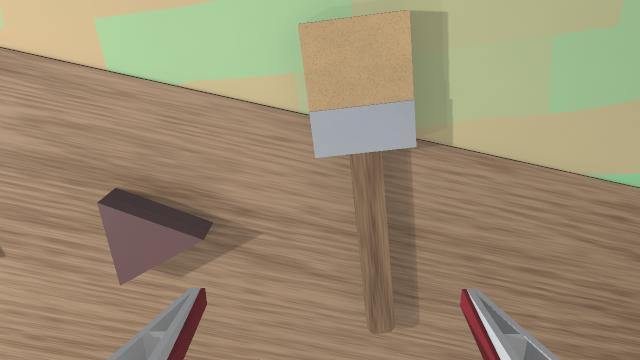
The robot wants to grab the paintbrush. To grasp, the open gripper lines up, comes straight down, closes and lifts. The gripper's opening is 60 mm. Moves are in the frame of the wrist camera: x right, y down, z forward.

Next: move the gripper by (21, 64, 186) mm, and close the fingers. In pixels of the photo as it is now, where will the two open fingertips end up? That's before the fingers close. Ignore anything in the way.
(311, 319) and (403, 319)

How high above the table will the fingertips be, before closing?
9 mm

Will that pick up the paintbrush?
Yes
